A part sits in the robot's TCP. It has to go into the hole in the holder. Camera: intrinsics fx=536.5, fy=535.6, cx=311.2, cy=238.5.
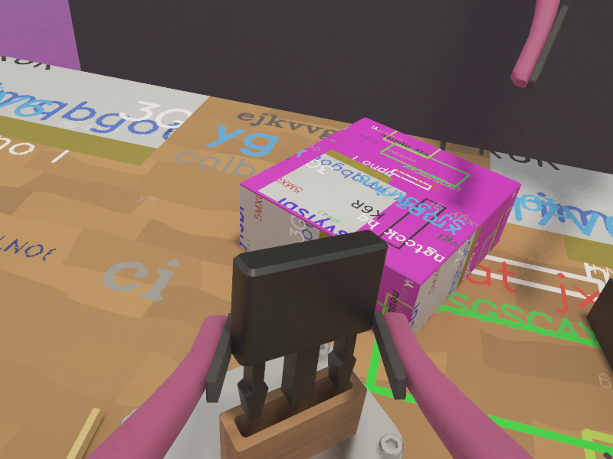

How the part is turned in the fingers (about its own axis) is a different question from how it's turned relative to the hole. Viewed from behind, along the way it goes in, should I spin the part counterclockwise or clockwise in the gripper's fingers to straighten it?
clockwise

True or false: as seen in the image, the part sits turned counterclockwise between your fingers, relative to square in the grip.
True

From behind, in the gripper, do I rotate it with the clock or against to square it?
with

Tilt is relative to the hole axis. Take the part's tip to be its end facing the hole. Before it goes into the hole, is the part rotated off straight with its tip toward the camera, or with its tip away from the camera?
It's rotated with its tip toward the camera.
